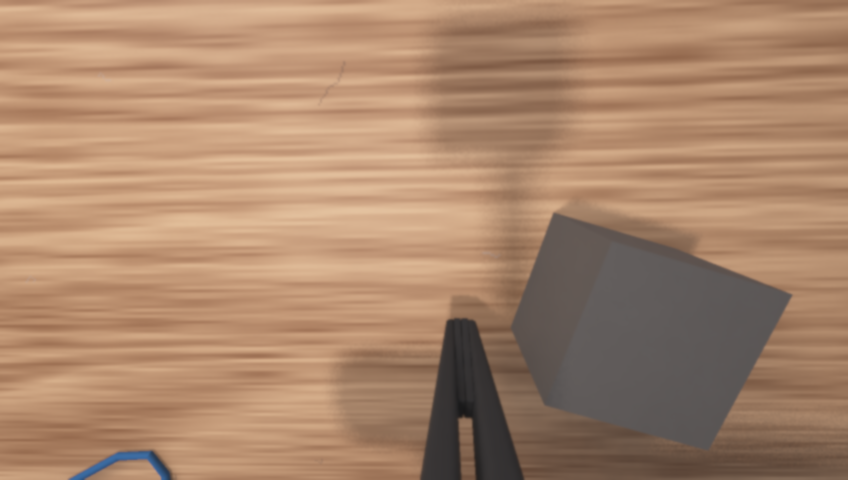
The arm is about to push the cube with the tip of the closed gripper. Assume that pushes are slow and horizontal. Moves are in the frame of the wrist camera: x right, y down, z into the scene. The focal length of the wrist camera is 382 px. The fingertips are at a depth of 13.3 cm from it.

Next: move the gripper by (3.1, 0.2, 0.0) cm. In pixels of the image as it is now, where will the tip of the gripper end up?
(549, 333)

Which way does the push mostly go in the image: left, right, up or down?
right

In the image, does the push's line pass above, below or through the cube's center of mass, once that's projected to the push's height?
Below it

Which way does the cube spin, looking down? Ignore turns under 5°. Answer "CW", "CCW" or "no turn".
CCW
